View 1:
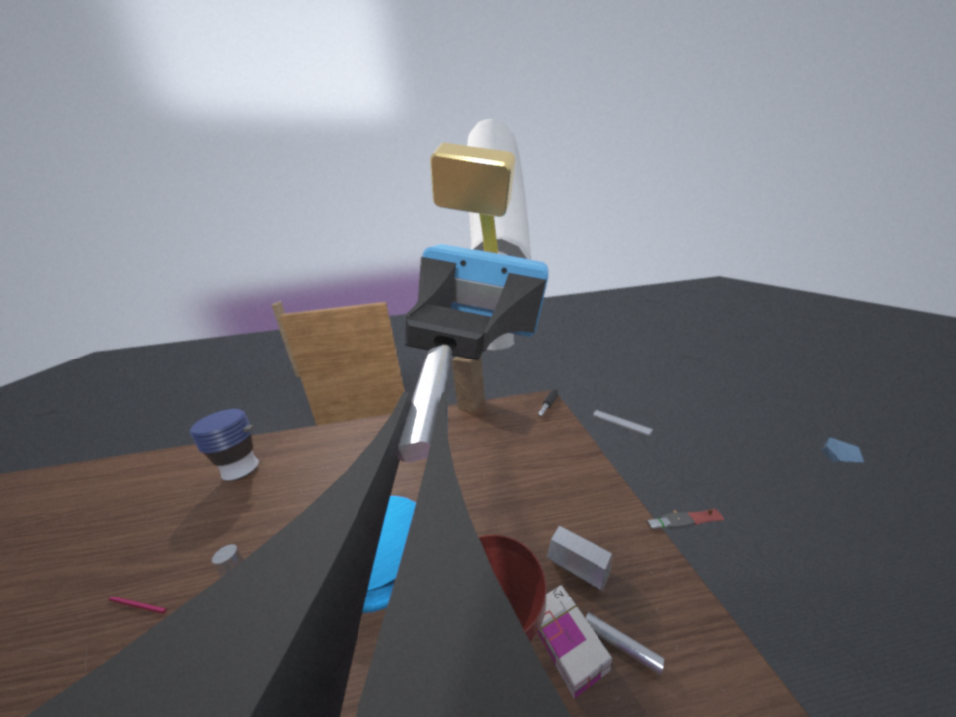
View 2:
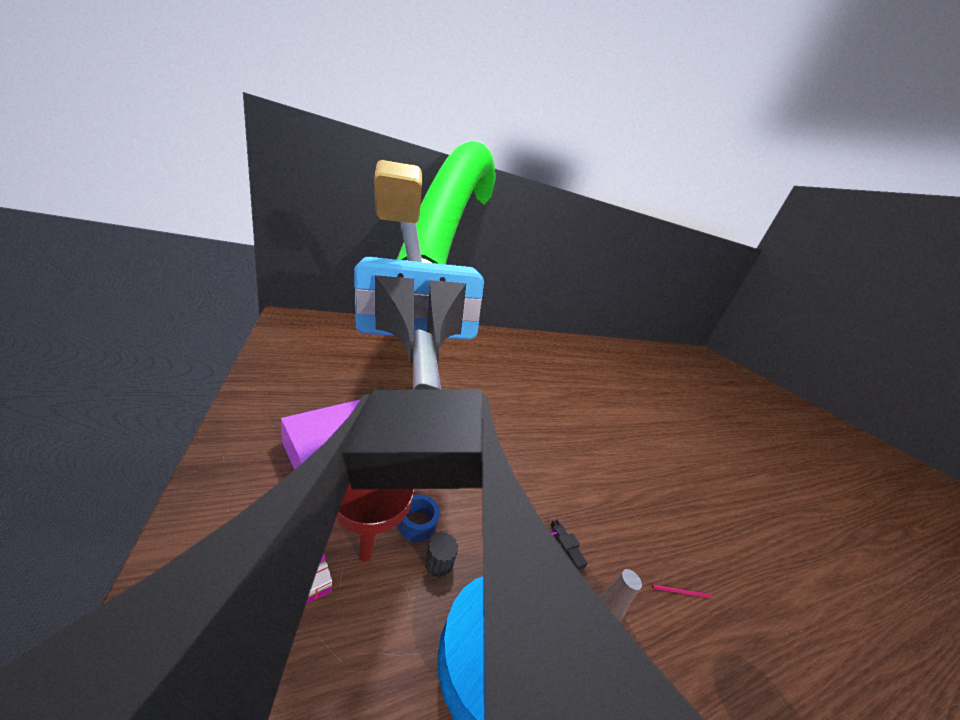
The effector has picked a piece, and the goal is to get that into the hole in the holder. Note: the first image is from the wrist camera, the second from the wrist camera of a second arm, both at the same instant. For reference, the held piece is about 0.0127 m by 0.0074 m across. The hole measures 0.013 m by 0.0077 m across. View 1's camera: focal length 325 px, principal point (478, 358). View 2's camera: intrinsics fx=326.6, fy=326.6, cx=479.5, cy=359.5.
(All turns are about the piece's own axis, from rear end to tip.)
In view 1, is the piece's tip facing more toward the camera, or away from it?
away
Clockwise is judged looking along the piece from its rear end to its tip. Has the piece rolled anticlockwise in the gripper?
yes
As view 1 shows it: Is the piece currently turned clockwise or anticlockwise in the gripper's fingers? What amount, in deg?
19 degrees anticlockwise
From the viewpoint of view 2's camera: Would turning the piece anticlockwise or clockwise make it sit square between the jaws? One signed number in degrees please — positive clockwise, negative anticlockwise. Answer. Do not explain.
-19
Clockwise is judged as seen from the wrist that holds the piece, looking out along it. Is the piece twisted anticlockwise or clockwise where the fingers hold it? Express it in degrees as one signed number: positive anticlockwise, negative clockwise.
19
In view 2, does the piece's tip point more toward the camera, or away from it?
toward
